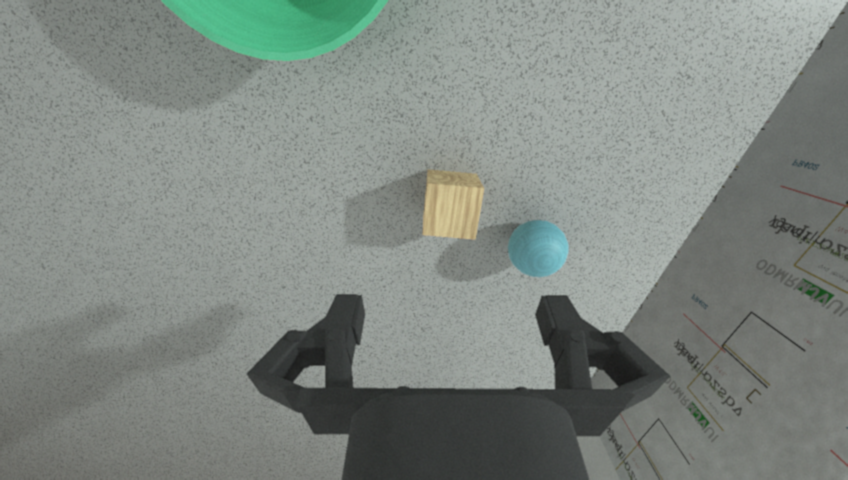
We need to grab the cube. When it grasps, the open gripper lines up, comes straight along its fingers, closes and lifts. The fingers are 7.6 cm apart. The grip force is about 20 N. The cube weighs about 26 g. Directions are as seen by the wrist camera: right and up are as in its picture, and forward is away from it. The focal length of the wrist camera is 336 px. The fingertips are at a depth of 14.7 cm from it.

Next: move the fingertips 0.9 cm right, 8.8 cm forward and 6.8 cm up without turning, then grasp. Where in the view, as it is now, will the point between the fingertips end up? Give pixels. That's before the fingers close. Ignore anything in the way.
(453, 183)

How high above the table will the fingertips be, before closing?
0.7 cm

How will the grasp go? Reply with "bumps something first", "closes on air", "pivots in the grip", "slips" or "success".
success

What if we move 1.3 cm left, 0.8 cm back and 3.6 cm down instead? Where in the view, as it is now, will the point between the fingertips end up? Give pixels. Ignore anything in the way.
(420, 395)

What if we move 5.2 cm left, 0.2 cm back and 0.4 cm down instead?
(329, 315)
